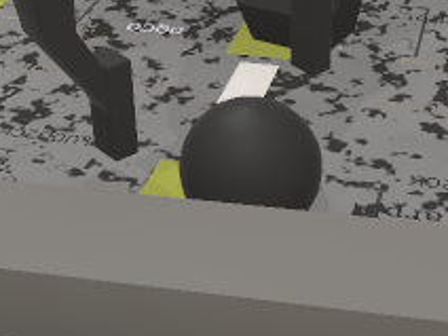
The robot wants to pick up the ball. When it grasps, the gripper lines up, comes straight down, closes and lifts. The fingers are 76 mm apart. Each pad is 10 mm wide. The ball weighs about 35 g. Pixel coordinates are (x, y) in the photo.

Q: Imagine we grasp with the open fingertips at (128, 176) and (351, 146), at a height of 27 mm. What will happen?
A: It's held firmly, and lifts cleanly.
